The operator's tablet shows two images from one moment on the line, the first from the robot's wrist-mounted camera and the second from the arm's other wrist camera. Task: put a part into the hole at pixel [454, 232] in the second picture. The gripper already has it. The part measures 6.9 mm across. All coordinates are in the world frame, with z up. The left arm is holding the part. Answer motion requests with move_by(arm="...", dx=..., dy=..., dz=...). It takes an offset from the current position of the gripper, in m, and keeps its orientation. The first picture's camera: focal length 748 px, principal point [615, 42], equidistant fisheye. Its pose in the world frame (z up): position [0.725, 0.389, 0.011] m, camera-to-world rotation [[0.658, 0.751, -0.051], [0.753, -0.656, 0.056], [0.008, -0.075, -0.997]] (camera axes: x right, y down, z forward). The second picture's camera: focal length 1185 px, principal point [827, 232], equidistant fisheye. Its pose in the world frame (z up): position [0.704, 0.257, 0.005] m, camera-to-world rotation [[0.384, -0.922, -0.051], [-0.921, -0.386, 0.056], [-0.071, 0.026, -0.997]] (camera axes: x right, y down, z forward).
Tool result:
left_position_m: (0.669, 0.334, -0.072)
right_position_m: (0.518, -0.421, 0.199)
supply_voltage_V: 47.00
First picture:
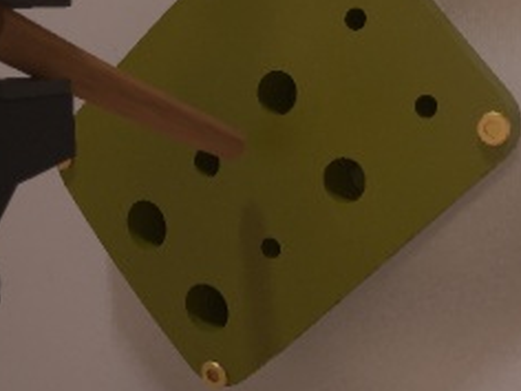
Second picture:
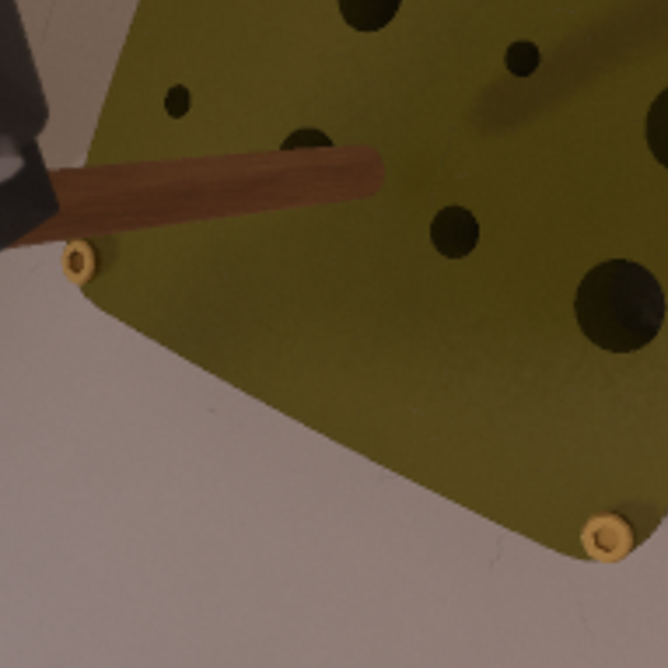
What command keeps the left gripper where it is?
move_by(arm="left", dx=0.000, dy=0.000, dz=0.000)
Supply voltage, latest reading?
47.00 V
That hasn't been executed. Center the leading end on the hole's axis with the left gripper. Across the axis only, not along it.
move_by(arm="left", dx=-0.004, dy=-0.012, dz=0.000)
